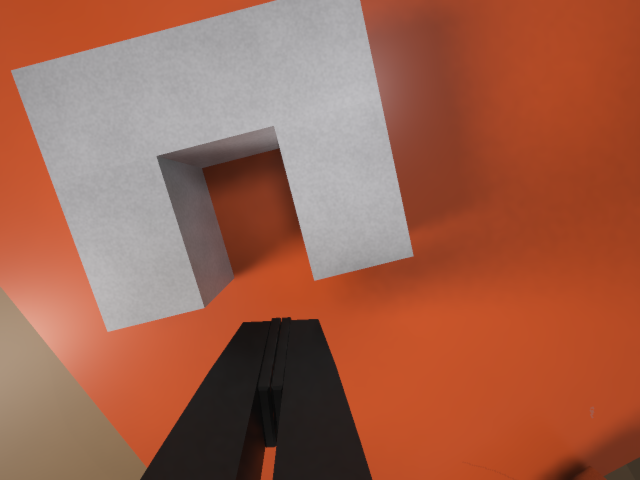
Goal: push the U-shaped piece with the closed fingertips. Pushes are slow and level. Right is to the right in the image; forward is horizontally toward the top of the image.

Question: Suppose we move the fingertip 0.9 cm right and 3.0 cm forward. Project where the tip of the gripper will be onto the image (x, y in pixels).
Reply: [318, 232]

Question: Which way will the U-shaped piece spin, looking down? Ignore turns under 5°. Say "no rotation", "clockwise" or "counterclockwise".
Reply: counterclockwise
